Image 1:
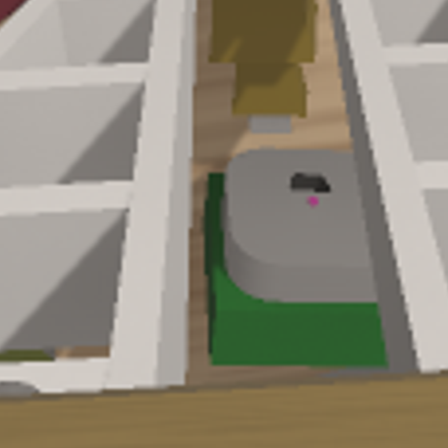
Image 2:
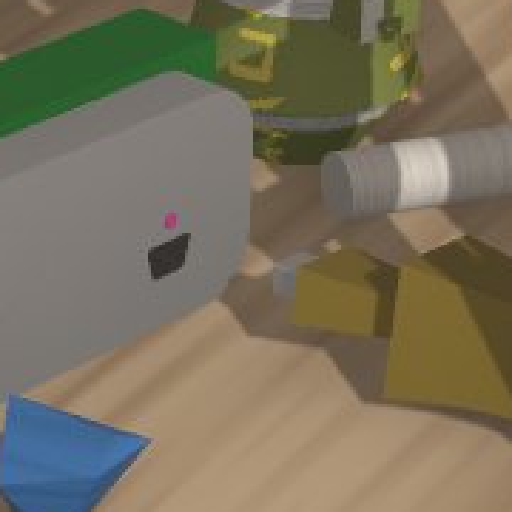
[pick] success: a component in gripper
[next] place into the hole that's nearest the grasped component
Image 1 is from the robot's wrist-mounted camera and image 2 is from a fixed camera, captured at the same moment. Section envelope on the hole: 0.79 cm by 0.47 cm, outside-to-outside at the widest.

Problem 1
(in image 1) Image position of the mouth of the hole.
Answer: (309, 182)
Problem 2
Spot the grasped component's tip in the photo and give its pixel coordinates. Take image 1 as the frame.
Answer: (271, 125)
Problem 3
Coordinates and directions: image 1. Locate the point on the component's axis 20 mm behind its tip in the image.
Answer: (265, 34)
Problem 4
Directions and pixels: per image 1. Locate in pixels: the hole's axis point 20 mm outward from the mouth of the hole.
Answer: (323, 95)
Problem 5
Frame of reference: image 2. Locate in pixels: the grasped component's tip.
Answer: (285, 273)
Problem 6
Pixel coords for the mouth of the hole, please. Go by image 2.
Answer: (168, 257)
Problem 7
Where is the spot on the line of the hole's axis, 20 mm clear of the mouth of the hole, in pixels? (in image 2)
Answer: (290, 308)
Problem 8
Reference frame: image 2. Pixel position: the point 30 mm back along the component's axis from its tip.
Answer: (495, 335)
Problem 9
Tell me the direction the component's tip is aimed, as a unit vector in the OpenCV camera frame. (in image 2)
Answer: [-0.90, -0.26, 0.35]
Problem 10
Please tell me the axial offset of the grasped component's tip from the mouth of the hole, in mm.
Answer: 12 mm
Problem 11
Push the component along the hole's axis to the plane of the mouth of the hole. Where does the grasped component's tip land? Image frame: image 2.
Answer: (212, 244)
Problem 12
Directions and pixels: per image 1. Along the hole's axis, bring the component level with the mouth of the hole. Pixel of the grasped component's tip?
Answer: (264, 177)
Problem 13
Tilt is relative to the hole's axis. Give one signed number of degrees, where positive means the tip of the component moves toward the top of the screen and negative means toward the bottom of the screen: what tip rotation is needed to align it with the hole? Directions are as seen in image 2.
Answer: 5
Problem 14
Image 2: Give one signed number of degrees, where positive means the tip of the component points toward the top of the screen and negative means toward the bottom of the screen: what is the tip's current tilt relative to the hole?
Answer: -5
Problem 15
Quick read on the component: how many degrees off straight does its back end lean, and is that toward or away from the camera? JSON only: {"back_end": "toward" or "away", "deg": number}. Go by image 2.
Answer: {"back_end": "away", "deg": 8}
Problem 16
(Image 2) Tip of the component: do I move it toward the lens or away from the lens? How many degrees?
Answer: Away from the lens, 8°
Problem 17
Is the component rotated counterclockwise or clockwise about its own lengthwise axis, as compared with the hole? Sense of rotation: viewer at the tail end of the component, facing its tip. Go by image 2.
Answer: clockwise
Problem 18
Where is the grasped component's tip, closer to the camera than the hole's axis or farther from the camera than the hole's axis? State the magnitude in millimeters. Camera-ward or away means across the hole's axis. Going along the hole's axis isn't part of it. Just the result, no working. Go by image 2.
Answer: farther, 8 mm
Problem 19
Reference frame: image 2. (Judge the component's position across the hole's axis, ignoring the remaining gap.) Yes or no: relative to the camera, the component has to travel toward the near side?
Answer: Yes
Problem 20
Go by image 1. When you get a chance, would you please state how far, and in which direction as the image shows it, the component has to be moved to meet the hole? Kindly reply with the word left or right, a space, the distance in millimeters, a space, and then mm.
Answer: right 8 mm
